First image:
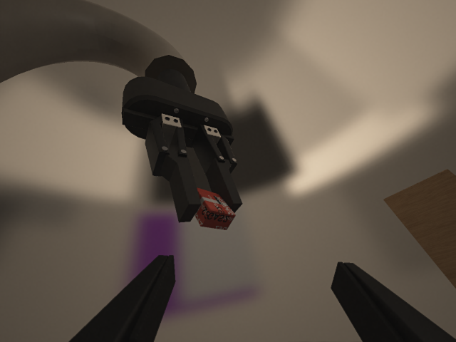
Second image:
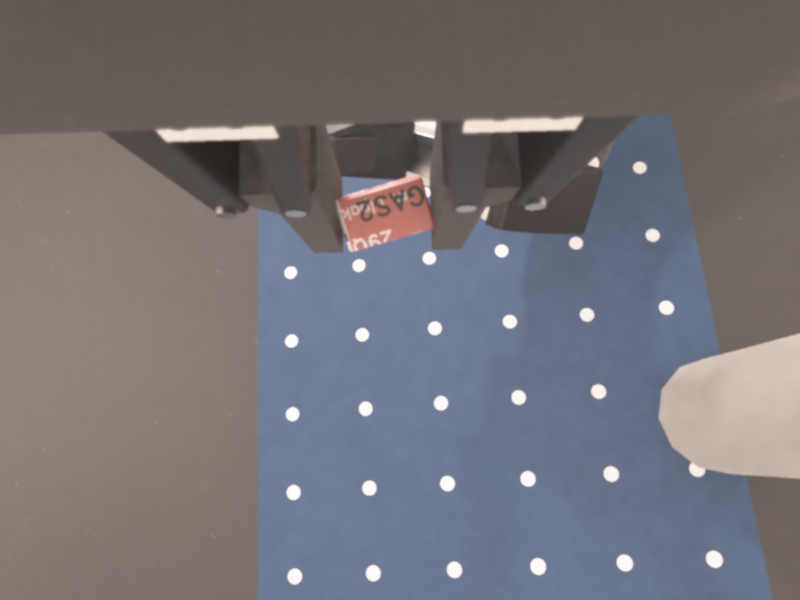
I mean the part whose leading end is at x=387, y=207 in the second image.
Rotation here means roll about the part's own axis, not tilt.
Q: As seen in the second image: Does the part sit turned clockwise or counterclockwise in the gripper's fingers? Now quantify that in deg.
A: counterclockwise, 15 degrees

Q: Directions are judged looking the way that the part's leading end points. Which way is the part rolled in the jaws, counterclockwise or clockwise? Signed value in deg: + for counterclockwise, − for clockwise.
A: 15

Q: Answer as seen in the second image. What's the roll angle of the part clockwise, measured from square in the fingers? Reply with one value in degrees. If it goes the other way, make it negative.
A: -15

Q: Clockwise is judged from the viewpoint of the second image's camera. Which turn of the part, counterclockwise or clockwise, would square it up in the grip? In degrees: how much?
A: clockwise, 15 degrees
